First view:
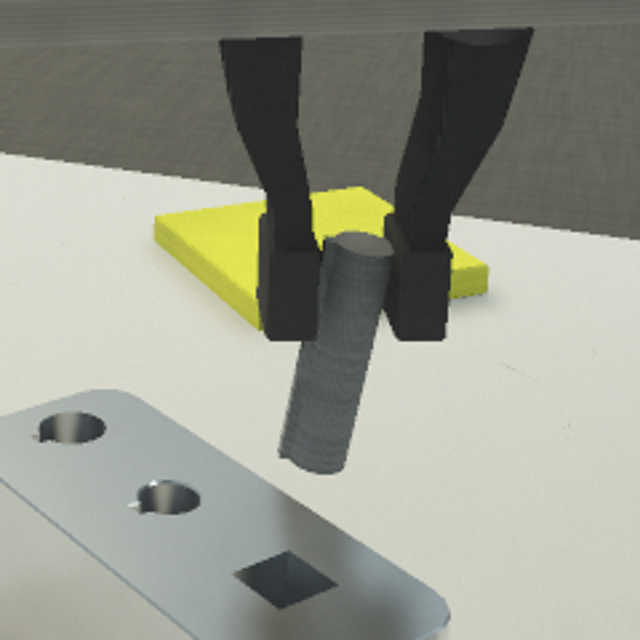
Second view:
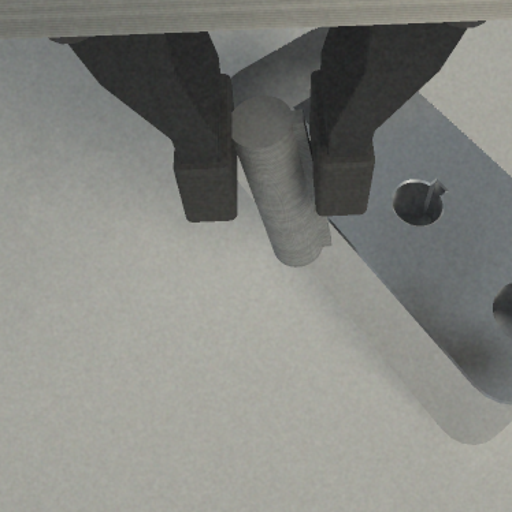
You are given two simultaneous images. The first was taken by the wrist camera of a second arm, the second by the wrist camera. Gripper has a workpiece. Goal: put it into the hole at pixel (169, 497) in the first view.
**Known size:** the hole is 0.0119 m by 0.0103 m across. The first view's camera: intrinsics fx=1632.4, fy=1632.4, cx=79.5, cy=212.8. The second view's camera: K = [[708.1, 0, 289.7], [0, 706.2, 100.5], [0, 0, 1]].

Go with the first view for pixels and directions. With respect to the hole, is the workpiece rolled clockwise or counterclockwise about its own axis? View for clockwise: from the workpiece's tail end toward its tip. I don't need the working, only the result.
Clockwise
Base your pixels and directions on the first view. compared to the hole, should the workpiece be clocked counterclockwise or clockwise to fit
counterclockwise
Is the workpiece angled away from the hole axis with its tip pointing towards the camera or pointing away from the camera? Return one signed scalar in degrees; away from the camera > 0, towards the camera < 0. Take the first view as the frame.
1.2
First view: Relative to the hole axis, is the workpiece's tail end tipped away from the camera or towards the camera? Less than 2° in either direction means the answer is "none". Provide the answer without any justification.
none
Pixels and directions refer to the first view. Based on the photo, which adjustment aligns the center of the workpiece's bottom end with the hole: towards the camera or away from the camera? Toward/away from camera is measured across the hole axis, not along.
Towards
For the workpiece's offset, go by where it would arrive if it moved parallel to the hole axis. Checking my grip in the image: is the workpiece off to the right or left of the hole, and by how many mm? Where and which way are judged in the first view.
Right, 24 mm
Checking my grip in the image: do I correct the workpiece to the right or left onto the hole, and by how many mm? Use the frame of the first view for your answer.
Left, 24 mm
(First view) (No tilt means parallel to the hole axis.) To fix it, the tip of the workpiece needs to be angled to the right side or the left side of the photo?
It needs to be angled to the right side.
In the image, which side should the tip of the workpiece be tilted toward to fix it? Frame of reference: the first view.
Right
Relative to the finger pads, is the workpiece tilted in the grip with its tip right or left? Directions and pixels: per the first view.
Left
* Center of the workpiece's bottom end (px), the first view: [316, 459]
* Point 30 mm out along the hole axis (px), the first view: [172, 331]
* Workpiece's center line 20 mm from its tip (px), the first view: [339, 355]
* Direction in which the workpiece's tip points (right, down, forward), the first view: [-0.14, 0.91, 0.38]
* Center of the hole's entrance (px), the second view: [417, 202]
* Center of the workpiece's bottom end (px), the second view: [298, 243]
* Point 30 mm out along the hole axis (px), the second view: [442, 118]
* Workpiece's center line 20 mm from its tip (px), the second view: [281, 190]
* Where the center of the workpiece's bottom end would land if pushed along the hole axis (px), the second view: [297, 248]
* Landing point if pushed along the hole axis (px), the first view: [315, 470]
